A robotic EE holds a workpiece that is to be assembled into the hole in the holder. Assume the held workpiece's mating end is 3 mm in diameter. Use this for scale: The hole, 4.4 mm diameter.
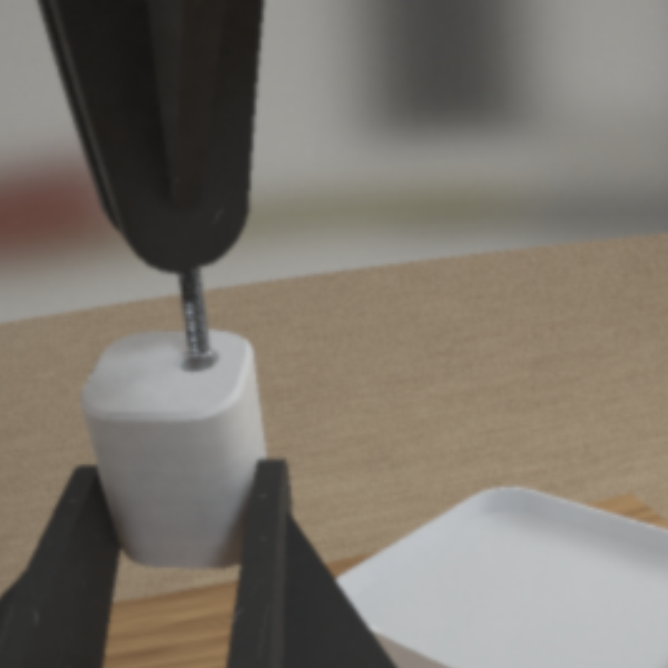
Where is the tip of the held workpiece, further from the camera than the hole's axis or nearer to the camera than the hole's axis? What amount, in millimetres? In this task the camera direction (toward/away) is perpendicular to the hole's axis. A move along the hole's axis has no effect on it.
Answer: further, 1 mm

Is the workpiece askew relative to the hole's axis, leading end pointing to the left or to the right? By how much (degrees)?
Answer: left, 1°

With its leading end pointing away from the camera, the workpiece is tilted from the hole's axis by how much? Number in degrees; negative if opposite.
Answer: -3
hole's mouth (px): (196, 359)
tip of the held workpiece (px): (199, 351)
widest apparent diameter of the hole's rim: 35 px
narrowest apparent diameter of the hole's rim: 18 px
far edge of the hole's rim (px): (195, 350)
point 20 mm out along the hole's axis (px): (174, 211)
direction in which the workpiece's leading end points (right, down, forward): [0.00, 0.85, 0.53]

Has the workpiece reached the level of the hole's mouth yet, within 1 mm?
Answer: yes
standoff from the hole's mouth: 0 mm
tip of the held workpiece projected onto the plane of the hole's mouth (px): (199, 353)
